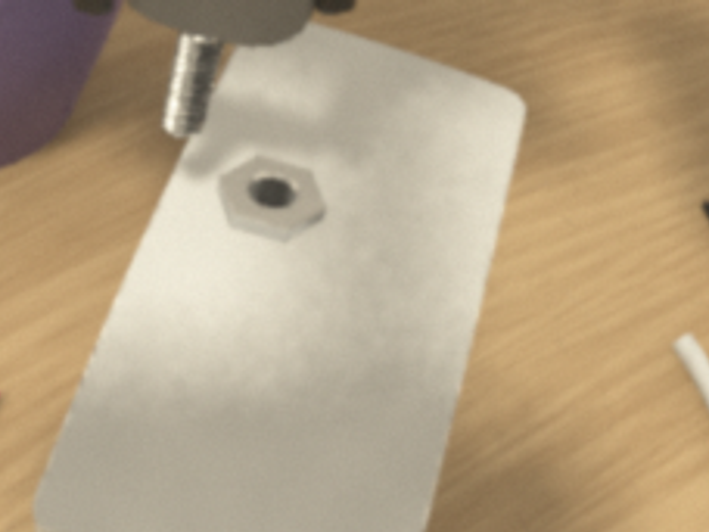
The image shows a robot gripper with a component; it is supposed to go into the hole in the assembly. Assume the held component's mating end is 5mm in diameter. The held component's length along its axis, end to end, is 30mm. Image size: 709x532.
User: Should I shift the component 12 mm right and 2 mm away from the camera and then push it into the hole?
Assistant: Not yet. Swing the component's rear end 3.0° left, pivoting on its leading end. Then make that move, and guide it straight in.
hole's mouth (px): [273, 190]
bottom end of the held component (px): [182, 124]
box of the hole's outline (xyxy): [249, 174, 296, 206]
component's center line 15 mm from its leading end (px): [202, 34]
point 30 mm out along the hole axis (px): [317, 20]
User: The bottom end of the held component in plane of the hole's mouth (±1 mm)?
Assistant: no
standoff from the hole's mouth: 11 mm
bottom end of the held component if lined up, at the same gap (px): [288, 132]
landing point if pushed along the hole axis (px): [175, 184]
